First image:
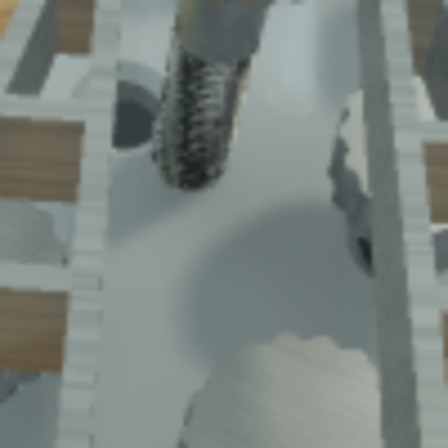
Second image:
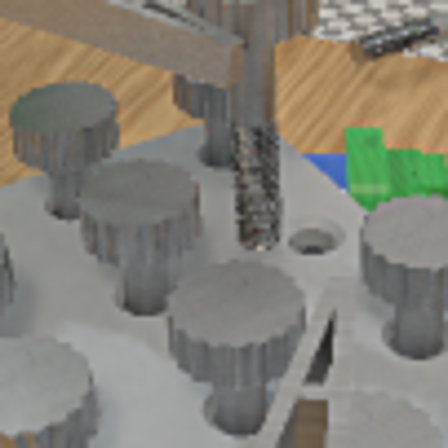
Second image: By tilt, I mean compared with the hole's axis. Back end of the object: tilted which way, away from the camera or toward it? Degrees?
Toward the camera, 2°

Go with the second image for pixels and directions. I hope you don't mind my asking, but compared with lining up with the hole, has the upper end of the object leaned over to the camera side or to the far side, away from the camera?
Camera side

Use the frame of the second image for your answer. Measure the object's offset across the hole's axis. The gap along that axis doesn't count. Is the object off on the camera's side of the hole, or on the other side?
the camera's side

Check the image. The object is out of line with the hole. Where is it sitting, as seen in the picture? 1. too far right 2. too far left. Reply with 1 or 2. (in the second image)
2
